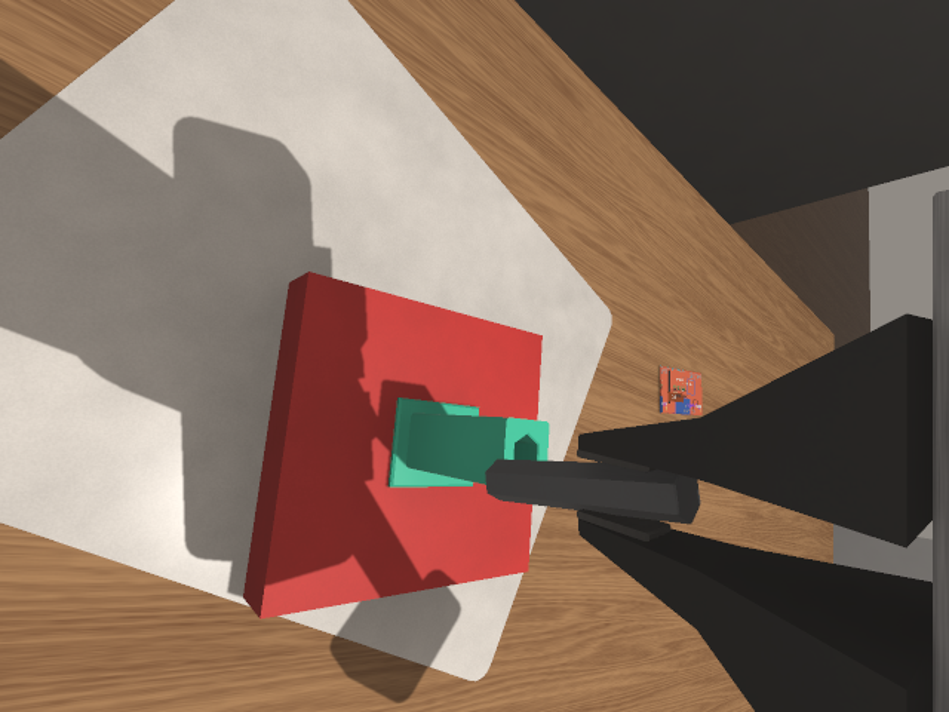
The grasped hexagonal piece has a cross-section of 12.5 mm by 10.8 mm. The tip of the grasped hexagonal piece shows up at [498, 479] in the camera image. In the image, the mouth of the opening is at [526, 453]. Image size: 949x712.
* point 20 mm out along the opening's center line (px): [575, 459]
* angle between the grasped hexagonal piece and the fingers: 9 degrees
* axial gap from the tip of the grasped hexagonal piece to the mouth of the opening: 2.2 mm
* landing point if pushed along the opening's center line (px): [493, 478]

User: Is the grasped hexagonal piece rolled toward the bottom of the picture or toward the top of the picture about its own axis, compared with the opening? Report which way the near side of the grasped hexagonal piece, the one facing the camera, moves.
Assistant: down

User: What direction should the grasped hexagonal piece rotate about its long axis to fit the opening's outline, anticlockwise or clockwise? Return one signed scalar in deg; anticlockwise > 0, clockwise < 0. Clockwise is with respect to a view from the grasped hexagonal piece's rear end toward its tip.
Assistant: -9

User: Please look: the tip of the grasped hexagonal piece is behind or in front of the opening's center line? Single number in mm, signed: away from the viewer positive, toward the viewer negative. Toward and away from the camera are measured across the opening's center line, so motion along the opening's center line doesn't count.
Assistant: -13.3

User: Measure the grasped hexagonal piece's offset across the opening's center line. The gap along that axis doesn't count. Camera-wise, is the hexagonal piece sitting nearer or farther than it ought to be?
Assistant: nearer

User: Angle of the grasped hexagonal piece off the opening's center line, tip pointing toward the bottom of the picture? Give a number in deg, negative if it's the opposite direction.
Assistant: 5

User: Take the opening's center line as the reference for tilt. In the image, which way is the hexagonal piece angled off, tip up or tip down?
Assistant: Tip down

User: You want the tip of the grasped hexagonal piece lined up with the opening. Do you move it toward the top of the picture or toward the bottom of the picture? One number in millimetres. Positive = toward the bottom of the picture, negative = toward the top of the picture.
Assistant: -9.4

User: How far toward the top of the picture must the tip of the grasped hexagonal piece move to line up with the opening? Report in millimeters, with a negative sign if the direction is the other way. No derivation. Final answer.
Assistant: 9.4
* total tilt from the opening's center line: 5 degrees
